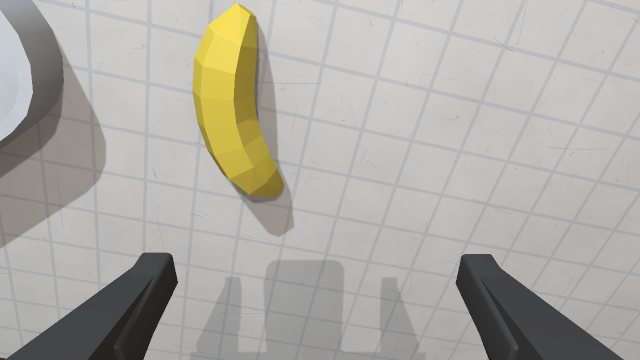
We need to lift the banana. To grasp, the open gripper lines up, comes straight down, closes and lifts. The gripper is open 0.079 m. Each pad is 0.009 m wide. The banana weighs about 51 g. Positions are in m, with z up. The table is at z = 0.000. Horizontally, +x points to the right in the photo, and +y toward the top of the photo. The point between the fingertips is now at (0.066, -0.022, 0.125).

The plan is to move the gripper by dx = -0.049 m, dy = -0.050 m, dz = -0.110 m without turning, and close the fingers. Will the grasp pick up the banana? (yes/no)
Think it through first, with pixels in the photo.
Open fingertips: (170, 214) and (301, 214)
Their height above the table: 0.015 m
Way in: clear.
Between the pads: nothing. They close 0.009 m to the side of it.
Answer: no
